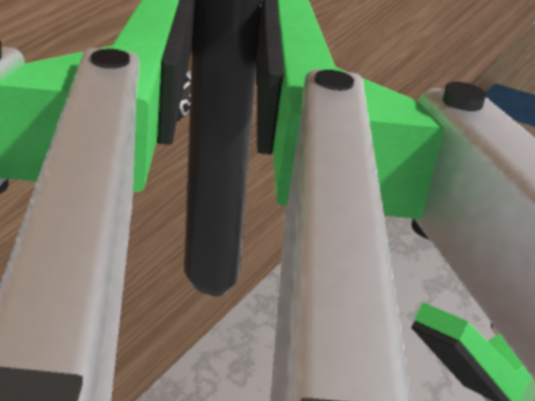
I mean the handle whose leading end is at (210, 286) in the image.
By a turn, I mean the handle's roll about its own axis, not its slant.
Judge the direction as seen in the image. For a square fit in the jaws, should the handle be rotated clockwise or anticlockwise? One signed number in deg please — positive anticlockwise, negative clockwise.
17
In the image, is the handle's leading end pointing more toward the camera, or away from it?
away
